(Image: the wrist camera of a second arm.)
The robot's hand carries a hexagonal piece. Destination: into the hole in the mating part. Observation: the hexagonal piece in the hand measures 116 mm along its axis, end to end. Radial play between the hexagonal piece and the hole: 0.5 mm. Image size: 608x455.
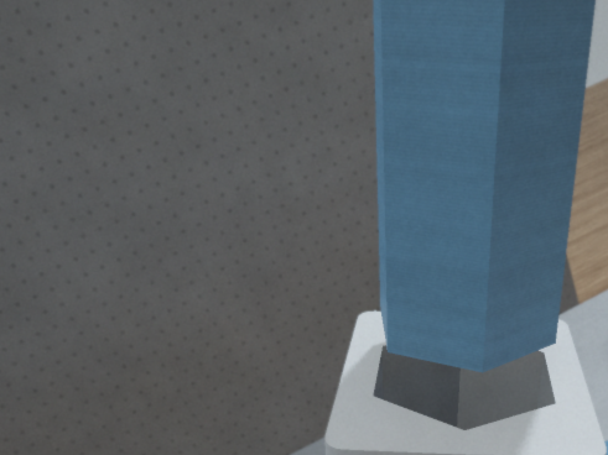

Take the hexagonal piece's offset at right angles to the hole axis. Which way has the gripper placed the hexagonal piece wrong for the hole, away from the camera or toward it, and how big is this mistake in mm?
Away from the camera, 4.9 mm.

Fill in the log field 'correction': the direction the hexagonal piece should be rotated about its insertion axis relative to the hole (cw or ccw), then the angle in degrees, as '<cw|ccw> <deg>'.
cw 9.4

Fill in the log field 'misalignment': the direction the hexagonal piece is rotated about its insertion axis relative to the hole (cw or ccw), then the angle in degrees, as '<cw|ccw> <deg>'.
ccw 9.4

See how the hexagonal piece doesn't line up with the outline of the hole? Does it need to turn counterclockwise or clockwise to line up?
clockwise
